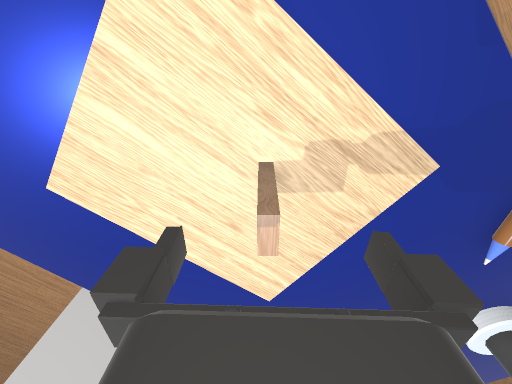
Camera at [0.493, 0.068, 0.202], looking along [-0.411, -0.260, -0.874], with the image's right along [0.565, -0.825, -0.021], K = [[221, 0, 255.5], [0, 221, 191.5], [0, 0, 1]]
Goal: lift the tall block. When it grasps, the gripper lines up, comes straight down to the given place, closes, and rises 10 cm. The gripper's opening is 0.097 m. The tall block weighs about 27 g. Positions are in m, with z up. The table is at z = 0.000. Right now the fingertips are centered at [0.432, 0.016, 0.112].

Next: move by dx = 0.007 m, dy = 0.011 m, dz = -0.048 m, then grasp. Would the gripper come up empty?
Yes.

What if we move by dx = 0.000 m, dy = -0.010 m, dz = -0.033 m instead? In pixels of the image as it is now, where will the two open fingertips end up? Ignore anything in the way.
[213, 213] and [357, 217]

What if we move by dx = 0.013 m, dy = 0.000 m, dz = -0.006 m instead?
[198, 216] and [382, 221]

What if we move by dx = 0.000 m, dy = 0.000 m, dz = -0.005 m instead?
[187, 233] and [363, 237]

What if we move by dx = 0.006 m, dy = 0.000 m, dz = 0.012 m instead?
[182, 248] and [389, 254]

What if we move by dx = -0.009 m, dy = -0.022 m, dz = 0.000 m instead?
[212, 265] and [382, 270]

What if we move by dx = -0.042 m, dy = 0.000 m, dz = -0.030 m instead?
[172, 248] and [305, 251]

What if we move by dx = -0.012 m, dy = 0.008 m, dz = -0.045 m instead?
[186, 202] and [320, 205]
